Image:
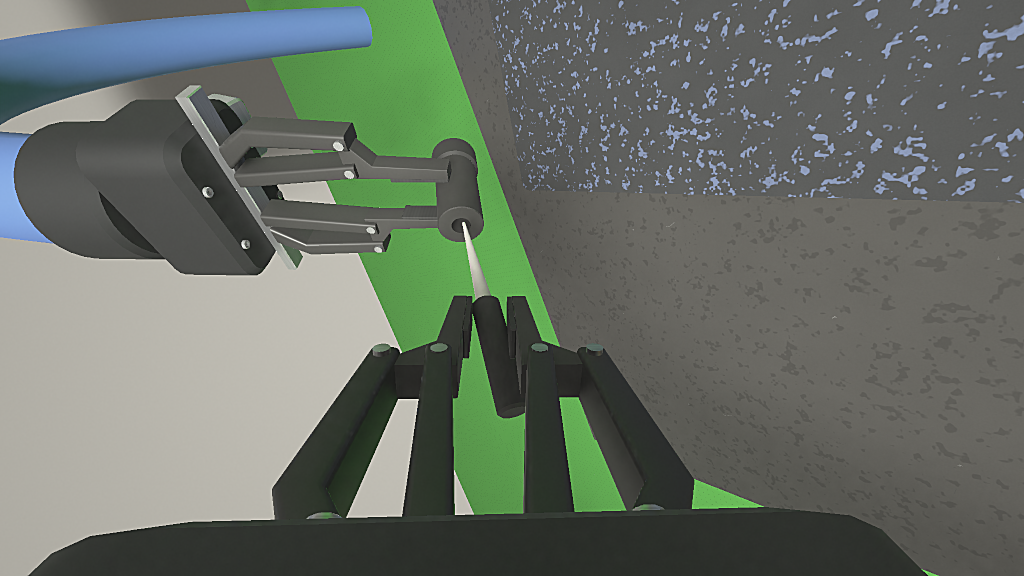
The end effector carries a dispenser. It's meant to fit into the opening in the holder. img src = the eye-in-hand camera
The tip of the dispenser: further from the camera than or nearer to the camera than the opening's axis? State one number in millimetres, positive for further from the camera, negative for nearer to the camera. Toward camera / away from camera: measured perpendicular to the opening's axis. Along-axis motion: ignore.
-12

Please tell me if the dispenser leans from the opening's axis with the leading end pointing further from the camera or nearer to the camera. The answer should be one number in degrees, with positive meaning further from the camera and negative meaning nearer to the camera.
-4.0

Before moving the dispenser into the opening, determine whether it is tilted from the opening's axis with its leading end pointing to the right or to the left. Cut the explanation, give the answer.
Left

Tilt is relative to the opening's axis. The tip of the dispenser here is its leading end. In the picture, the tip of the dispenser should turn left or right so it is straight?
right
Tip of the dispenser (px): [463, 223]
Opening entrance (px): [461, 225]
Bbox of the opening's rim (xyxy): [451, 218, 470, 232]
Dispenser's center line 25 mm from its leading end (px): [474, 264]
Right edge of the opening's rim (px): [470, 224]
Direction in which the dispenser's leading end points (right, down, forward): [-0.25, -0.78, 0.57]
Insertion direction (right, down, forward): [-0.15, -0.75, 0.64]
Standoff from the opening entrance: 12 mm
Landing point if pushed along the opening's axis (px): [461, 206]
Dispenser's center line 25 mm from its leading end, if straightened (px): [468, 263]
